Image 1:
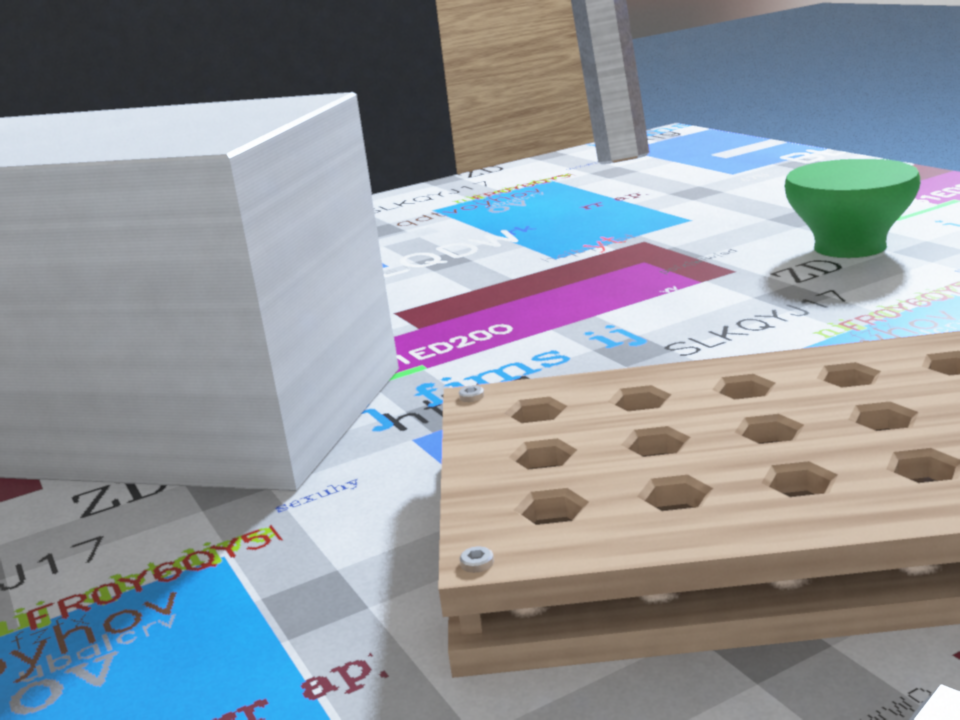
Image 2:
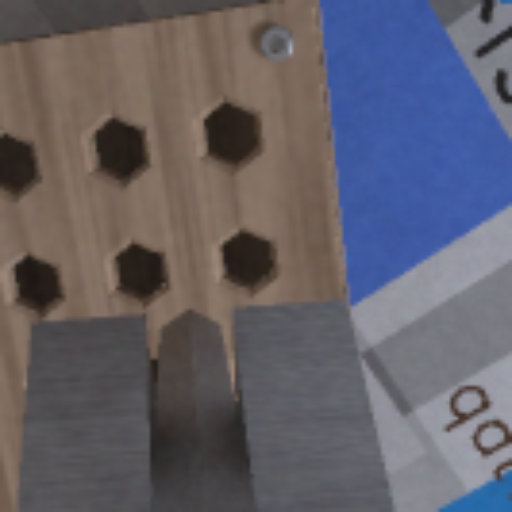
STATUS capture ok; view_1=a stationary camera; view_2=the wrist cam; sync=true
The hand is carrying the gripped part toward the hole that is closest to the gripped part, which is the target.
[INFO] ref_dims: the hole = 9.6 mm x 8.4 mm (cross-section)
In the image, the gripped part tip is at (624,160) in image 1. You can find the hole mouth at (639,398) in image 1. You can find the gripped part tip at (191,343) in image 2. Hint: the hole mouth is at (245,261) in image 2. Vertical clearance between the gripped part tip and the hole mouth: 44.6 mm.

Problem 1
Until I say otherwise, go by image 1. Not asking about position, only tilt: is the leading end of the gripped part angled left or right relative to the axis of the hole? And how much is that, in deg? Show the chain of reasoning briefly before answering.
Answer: Leading end at (624,160)
20 mm back along its center line: (604,38)
If it were straight, that would be at (616,37)
The difference has a component of 12.1 px left
At about 6.23 px/mm, that's 12.1 / 6.23 = 1.9 mm
Its tail end leans asin(1.9 / 20) = 5° that way, so its leading end points right
=> Right, 5°
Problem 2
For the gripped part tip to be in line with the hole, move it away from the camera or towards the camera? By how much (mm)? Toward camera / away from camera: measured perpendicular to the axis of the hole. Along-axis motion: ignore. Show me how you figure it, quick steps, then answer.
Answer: Image 1: leading end at (624,160), hole at (639,398)
Image 2: leading end at (191,343), hole at (245,261)
Let g be the gap along the axis, d the offset away from image 1's camera, and s the offset to the right in image 1
s ≈ -0.1 mm
In image 1 it looks 39.8 mm out along the axis: 0.91 g + 0.42 d = 39.8
In image 2 it looks -1.2 mm across the axis (right is positive): 0.88 d + 0.47 s = -1.2
Solving: g = 44.3 mm, d = -1.3 mm
=> Away, 1.3 mm
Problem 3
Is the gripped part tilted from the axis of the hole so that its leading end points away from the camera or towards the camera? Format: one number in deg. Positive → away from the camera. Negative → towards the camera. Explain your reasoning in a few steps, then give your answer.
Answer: If it were straight, the gripped part would be seen about 77° from end-on
It's seen about 87° from end-on
Its tail end leans 87 - 77 = 10° away from the camera, so its leading end points towards the camera
=> -10
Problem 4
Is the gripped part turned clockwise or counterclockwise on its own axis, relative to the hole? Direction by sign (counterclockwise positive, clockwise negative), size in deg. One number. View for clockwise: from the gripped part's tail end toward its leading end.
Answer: -4
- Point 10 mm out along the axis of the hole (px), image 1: (636,347)
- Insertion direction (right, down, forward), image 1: [0.11, 0.92, 0.38]
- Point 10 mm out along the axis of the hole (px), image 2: (236,277)
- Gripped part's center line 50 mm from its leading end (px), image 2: (199,452)
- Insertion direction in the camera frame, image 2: [0.15, -0.45, 0.88]
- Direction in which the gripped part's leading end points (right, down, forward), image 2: [-0.02, -0.36, 0.93]
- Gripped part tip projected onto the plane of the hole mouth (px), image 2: (236,261)
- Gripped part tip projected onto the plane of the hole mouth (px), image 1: (639,401)
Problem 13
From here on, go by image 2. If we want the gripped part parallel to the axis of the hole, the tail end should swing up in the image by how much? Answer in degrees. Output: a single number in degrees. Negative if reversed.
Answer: -6
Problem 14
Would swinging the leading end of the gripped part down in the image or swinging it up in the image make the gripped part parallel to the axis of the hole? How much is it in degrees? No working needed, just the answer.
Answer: Up, 6°
